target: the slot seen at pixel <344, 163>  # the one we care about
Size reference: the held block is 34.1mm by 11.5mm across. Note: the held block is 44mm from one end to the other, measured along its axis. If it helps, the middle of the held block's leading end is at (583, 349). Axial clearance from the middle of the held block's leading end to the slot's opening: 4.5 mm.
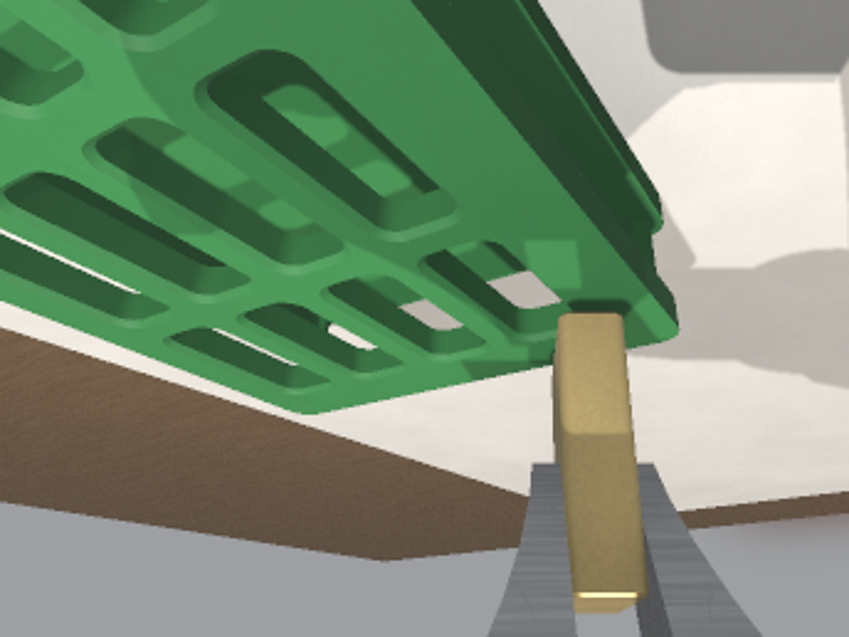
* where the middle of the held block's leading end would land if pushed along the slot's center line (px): (582, 329)
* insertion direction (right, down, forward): [0.00, -0.83, 0.55]
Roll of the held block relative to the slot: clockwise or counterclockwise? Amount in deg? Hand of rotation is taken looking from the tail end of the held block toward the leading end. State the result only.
clockwise, 29°
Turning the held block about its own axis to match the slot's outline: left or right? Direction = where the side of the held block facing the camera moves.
left
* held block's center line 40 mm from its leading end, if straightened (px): (596, 575)
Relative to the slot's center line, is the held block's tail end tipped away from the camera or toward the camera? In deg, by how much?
0°
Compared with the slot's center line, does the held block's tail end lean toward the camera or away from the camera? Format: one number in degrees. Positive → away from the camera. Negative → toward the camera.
0
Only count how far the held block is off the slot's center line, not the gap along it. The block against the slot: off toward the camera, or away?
away
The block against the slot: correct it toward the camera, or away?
toward the camera
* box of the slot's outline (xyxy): [204, 58, 453, 237]
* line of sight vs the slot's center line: 52°
